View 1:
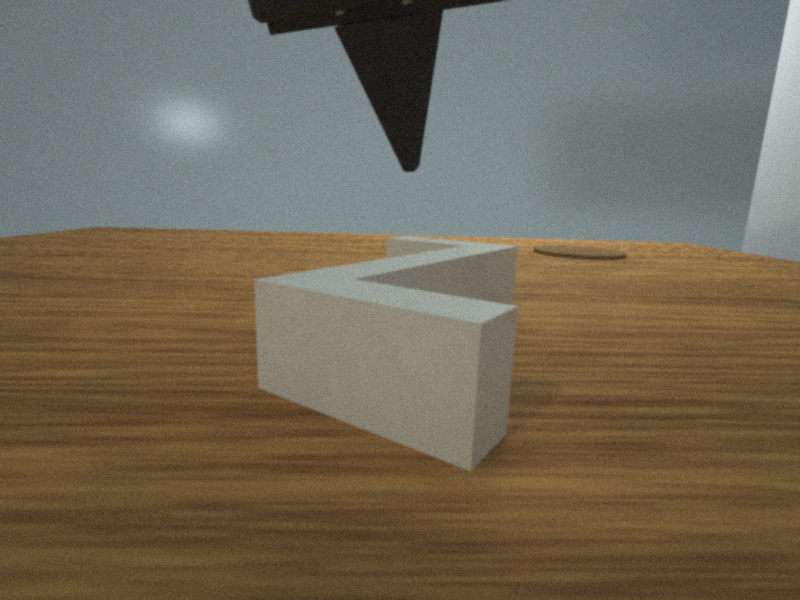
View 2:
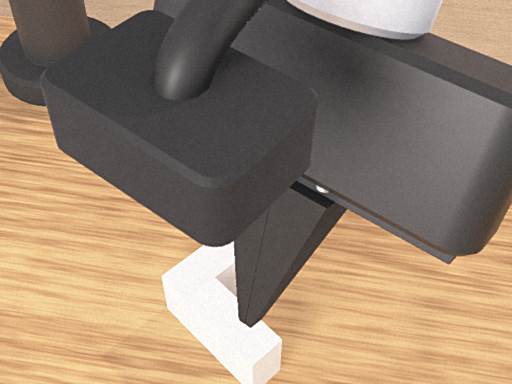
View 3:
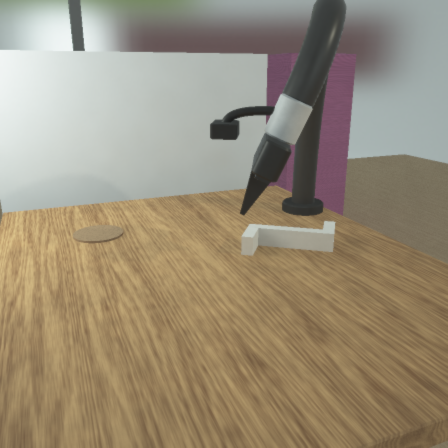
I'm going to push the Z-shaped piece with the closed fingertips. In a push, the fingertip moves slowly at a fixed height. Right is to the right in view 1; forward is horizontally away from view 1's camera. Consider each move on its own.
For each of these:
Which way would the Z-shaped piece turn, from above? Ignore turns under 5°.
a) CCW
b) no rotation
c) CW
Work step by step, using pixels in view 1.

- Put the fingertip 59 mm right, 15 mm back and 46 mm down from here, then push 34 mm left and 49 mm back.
Center of mass: (423, 297)
Path: (513, 256) to (465, 268)
The line of the push goes through the center of mass.
That leaves almost no lever to turn it.
Answer: b

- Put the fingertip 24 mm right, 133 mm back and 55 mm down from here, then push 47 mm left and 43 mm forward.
Center of mass: (423, 297)
Path: (492, 331) to (357, 297)
Looking along the push, its line passes 16 mm left of the center of mass.
Pushing on the left turns it clockwise.
Answer: c

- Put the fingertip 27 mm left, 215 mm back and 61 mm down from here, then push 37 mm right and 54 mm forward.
Center of mass: (423, 297)
Path: (253, 516) to (459, 381)
Looking along the push, its line passes 44 mm right of the center of mass.
Pushing on the right turns it counterclockwise.
Answer: a

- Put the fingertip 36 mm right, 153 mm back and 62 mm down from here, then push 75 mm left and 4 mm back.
Center of mass: (423, 297)
Path: (547, 376) to (276, 374)
Looking along the push, its line passes 62 mm left of the center of mass.
Pushing on the left turns it clockwise.
Answer: c

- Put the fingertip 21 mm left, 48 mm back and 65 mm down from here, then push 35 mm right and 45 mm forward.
Center of mass: (423, 297)
Path: (367, 299) to (431, 284)
Looking along the push, its line passes 48 mm left of the center of mass.
Pushing on the left turns it clockwise.
Answer: c
